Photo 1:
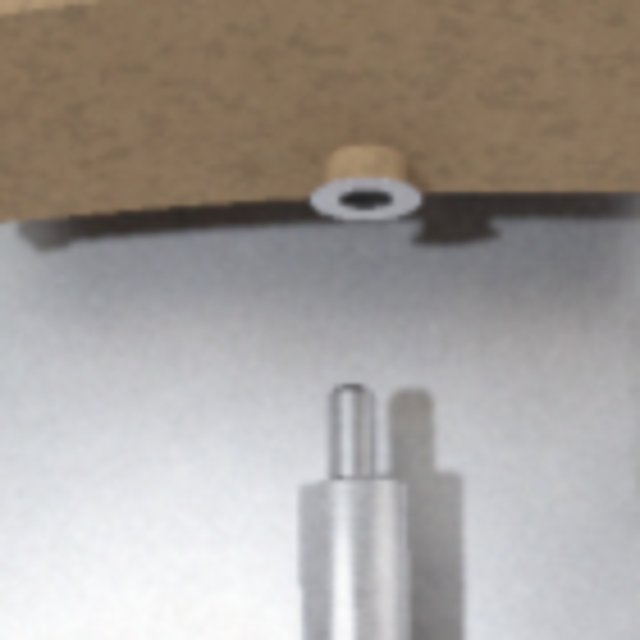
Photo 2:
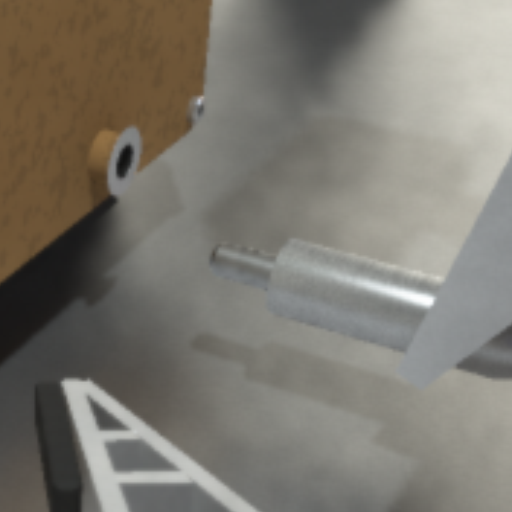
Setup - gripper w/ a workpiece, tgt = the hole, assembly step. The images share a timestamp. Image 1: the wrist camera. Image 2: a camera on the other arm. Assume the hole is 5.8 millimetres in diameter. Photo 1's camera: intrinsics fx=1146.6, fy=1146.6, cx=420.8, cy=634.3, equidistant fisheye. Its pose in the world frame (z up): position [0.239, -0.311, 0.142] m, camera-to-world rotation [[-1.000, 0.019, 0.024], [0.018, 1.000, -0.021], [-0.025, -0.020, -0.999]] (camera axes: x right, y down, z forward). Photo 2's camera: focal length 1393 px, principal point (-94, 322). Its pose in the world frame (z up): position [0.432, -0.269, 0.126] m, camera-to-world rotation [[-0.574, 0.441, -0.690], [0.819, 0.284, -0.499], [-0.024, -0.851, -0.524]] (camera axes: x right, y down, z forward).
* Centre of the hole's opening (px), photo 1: (366, 199)
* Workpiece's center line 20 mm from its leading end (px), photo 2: (339, 292)
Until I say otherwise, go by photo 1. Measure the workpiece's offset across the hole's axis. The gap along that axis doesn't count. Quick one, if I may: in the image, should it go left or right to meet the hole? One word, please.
right
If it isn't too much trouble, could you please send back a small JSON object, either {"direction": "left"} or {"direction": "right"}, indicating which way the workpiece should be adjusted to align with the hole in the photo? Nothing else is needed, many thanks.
{"direction": "right"}
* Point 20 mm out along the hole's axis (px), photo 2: (242, 191)
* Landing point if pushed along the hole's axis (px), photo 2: (113, 228)
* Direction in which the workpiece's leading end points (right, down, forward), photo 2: [-0.82, -0.28, 0.50]
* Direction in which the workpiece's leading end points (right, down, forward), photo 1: [-0.02, -1.00, 0.02]
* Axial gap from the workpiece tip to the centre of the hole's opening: 17.8 mm
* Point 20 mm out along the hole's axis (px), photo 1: (367, 383)
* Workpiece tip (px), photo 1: (351, 388)
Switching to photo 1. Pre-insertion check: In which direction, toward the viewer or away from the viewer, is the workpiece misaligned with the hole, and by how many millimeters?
Away from the viewer, 11.1 mm
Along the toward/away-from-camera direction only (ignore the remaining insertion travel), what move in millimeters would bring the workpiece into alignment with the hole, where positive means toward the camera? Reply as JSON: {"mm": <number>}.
{"mm": 11.1}
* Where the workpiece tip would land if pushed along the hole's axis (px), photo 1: (350, 237)
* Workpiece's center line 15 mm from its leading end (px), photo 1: (352, 523)
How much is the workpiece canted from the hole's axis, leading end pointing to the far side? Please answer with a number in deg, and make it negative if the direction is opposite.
0
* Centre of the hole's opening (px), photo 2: (124, 161)
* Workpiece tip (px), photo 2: (214, 257)
